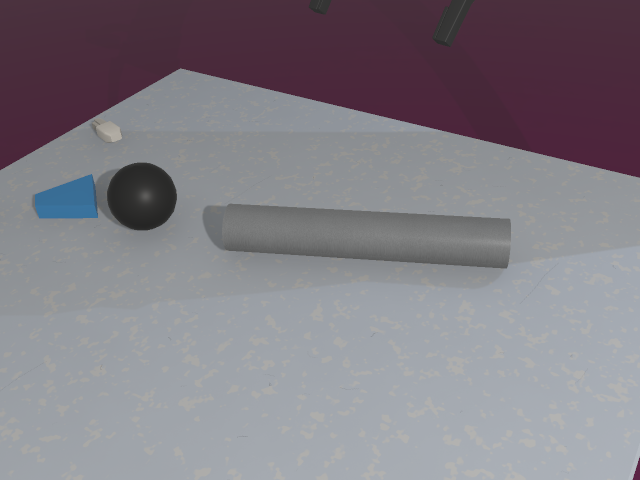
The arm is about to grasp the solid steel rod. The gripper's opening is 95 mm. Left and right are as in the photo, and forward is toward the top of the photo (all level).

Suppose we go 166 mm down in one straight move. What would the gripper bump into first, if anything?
The table
